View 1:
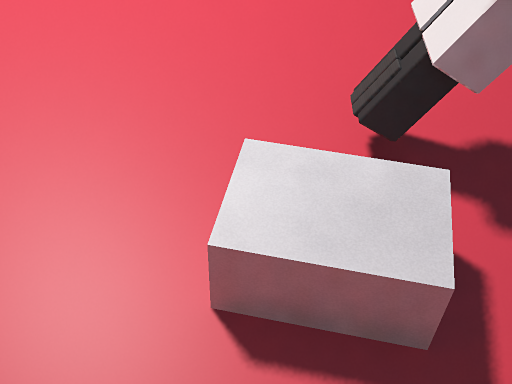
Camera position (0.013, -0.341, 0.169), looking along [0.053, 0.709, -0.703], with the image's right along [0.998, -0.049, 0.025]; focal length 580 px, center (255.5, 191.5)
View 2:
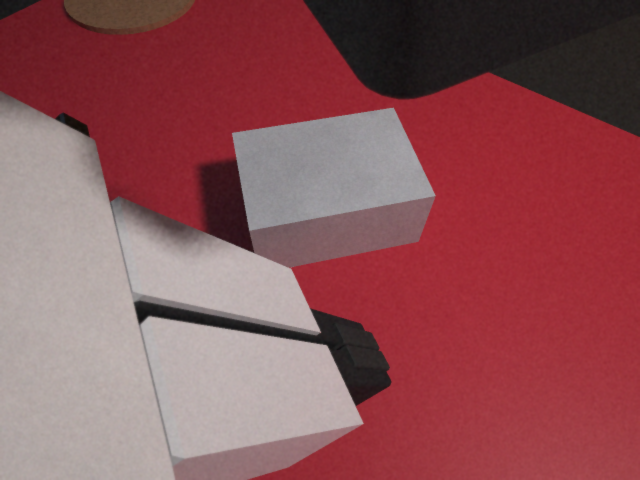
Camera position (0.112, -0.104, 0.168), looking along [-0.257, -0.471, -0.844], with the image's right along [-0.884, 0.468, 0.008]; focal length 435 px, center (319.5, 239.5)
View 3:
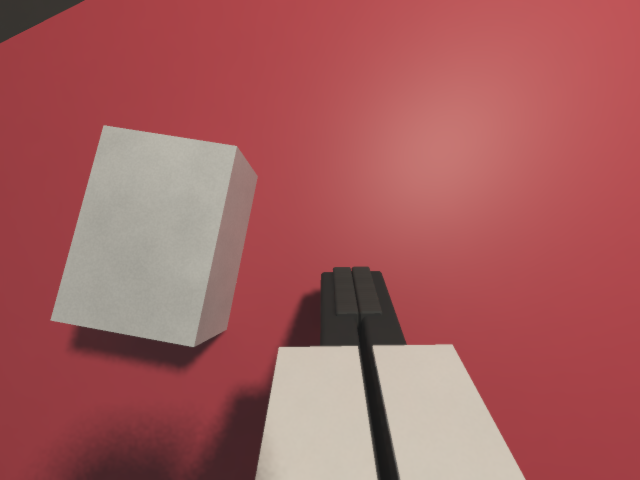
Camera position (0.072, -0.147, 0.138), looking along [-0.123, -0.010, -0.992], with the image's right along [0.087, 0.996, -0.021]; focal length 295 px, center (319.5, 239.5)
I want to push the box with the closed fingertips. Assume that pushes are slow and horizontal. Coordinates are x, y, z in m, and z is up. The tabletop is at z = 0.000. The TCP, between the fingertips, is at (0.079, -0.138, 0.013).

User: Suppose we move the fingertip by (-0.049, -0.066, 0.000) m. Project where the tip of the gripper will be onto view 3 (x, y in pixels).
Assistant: (189, 191)

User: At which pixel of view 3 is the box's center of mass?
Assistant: (170, 236)

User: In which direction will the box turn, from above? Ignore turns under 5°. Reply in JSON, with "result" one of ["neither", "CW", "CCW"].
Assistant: {"result": "CCW"}

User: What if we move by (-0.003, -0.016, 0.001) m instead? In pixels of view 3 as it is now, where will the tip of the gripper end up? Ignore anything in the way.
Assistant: (311, 288)

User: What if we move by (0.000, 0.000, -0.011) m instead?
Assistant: (348, 290)

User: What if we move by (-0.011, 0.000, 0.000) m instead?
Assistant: (348, 264)
